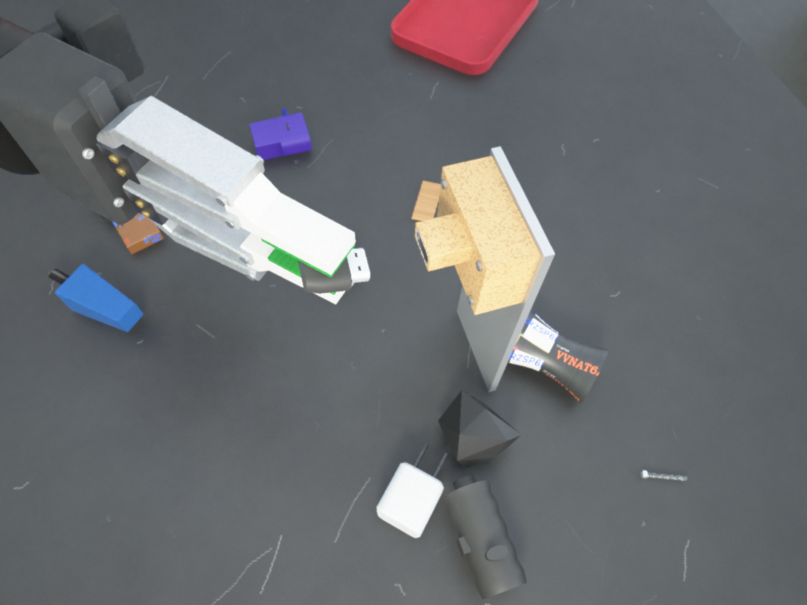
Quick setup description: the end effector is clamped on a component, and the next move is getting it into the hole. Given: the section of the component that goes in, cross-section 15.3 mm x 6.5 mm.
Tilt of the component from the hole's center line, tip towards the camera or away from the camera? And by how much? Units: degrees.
Away, 10°
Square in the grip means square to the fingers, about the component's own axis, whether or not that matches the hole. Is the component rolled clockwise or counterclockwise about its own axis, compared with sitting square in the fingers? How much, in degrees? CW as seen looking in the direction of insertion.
Clockwise, 6°
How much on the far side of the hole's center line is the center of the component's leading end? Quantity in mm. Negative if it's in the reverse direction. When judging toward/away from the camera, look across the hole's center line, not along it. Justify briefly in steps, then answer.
Tip at (365, 264), hole at (422, 246)
Gap along the axis ≈ 26.6 mm
Pushed straight in, it lands at (423, 250)
Its miss has a component of 0.4 px towards the camera
Scale that way ≈ 0.48 px/mm
Offset = 0.4 / 0.48 = 0.8 mm
Answer: -0.8
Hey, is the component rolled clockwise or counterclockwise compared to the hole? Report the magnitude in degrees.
Clockwise, 6°
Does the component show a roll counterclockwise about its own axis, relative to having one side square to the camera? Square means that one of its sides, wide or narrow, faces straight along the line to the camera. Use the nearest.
Yes
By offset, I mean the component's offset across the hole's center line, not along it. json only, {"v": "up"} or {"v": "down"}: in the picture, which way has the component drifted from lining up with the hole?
{"v": "down"}
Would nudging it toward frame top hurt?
No
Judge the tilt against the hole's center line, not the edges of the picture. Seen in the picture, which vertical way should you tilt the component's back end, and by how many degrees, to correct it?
Down, 8°
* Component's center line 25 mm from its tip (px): (309, 270)
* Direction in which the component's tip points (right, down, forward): [0.93, -0.12, 0.34]
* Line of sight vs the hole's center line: 78°
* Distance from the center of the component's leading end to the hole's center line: 1.7 mm
